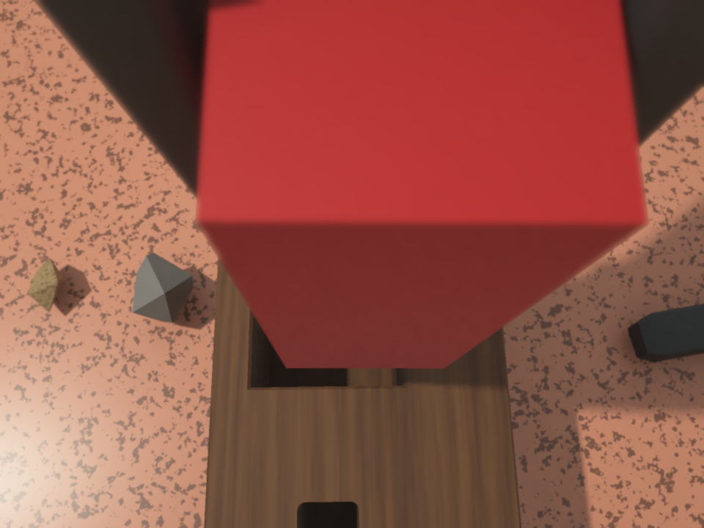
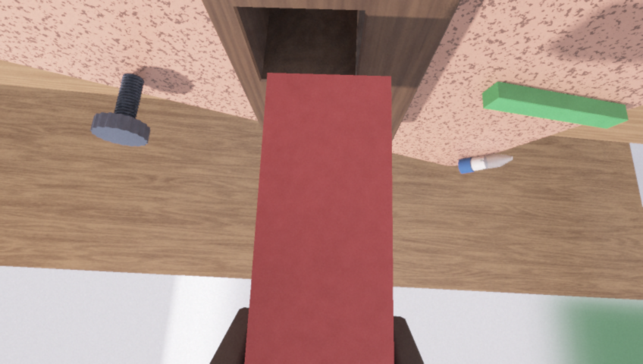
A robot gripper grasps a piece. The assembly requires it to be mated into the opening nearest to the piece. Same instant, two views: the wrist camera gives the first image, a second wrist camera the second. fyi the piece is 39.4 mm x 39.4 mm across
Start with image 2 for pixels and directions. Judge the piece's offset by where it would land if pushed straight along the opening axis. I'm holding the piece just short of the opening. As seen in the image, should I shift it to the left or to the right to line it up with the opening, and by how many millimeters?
To the left, 10.3 mm
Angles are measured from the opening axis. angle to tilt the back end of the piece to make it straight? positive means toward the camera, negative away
+3°
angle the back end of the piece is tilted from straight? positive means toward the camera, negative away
-3°
